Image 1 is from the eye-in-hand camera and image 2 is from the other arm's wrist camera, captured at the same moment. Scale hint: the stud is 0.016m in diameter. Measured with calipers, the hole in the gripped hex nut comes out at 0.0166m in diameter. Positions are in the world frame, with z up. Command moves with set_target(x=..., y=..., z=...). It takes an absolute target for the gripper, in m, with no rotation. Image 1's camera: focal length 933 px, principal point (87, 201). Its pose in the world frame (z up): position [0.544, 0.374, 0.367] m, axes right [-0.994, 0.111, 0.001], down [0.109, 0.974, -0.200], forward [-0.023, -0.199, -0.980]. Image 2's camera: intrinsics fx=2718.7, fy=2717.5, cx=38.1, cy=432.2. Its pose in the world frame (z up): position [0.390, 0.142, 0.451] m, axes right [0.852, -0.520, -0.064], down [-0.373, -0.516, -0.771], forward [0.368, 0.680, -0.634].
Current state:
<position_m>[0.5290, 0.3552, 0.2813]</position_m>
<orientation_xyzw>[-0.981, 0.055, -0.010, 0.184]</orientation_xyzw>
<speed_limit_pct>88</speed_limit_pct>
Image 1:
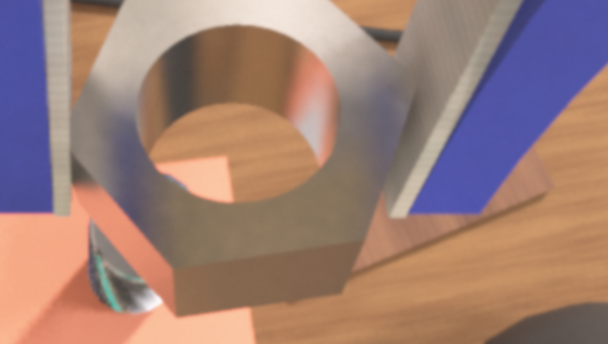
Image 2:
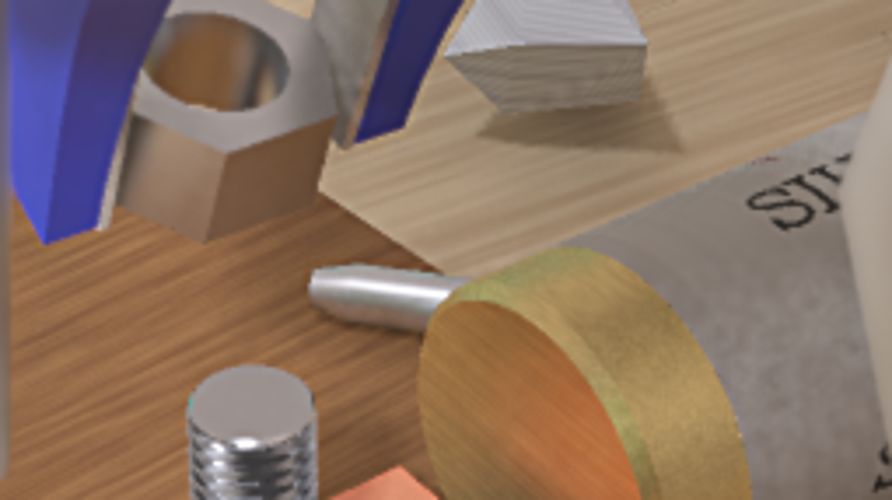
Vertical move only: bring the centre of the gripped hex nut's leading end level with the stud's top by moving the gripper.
set_target(x=0.5290, y=0.3552, z=0.2447)
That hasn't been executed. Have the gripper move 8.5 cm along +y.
set_target(x=0.5290, y=0.4402, z=0.2813)
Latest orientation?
[-0.981, 0.055, -0.010, 0.184]
